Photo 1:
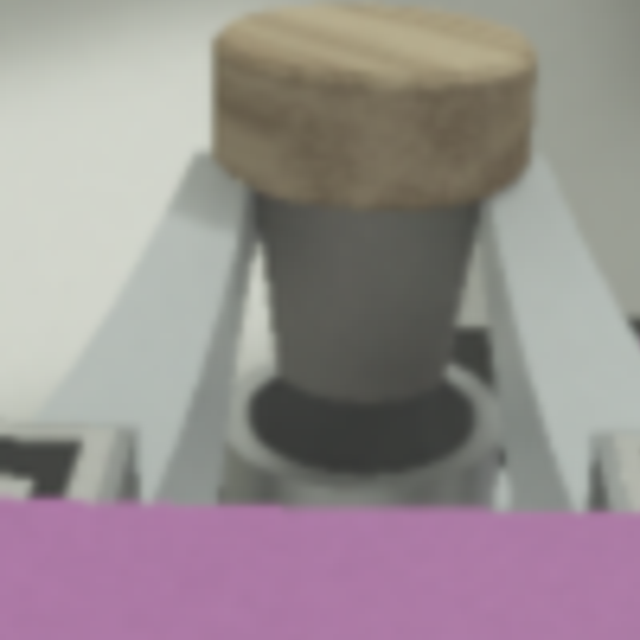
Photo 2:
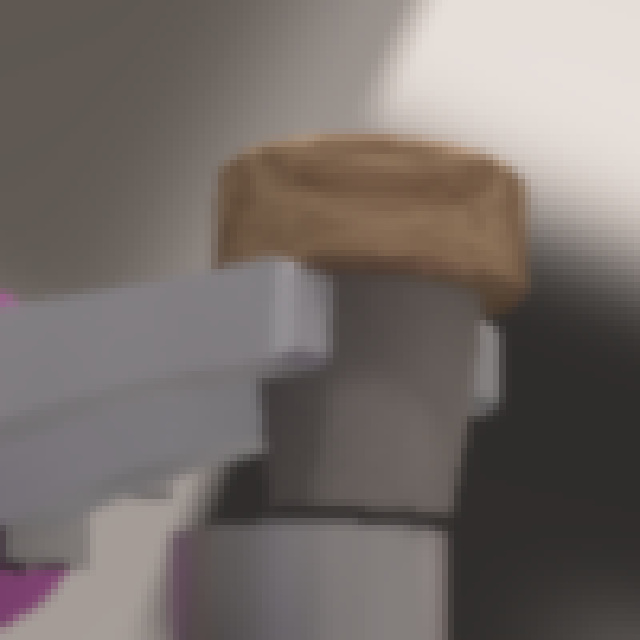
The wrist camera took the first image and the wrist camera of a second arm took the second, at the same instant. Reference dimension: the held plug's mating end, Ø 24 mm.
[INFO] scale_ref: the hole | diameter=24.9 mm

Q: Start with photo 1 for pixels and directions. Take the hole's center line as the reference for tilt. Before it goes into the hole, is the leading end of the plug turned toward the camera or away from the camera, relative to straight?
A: toward
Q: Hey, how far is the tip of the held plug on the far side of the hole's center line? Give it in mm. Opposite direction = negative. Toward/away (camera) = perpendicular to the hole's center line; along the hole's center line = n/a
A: +7.0
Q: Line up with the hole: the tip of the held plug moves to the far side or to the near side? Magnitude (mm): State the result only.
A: 7.0 mm to the near side
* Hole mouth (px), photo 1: [361, 412]
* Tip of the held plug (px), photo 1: [361, 363]
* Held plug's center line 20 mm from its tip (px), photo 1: [368, 191]
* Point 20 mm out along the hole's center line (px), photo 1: [365, 242]
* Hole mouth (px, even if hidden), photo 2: [309, 535]
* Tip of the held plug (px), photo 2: [360, 511]
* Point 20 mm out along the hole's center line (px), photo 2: [309, 356]
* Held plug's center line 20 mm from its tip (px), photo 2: [367, 327]
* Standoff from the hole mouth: 2.2 mm
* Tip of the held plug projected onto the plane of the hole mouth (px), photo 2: [360, 532]
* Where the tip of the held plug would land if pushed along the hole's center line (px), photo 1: [360, 380]
